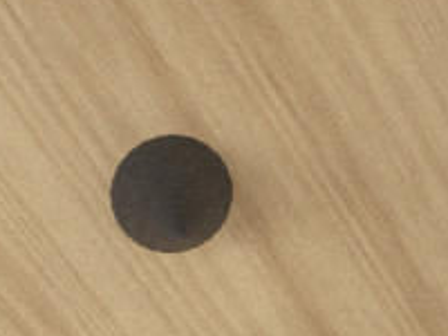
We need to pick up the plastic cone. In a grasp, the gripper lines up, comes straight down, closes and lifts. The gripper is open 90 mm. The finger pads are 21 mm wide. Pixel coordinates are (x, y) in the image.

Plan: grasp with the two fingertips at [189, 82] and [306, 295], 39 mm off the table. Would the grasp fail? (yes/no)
yes
